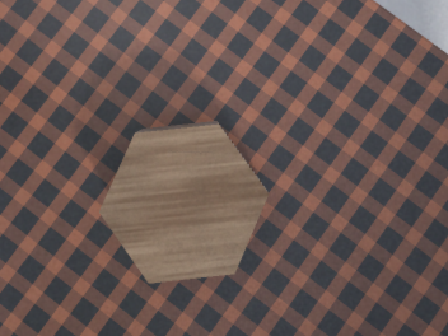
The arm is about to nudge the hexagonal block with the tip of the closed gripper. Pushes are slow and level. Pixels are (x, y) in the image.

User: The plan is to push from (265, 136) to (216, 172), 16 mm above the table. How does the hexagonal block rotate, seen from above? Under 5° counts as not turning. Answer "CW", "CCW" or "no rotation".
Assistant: no rotation
